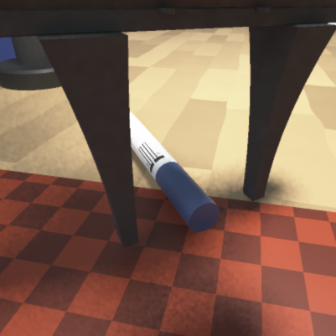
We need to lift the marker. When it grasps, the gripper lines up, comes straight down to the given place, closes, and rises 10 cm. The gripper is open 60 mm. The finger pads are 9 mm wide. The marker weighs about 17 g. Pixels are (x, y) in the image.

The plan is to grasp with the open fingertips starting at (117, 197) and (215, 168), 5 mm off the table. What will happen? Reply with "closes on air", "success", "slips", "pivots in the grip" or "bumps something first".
success
